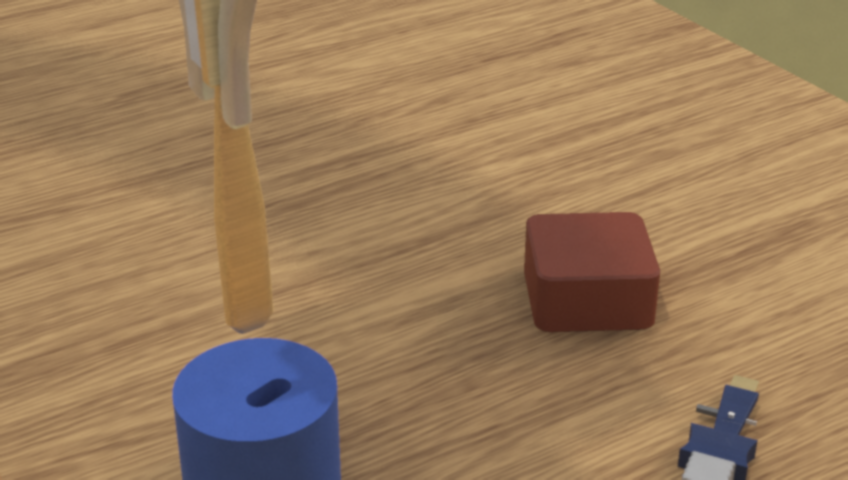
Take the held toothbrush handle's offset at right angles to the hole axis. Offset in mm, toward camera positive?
3 mm
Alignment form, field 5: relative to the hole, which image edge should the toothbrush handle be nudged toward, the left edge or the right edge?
Right edge
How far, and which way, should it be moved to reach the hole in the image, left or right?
4 mm right
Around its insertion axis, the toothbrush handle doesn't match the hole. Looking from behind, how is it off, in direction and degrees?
Clockwise by 16°
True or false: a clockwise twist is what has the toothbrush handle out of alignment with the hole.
True
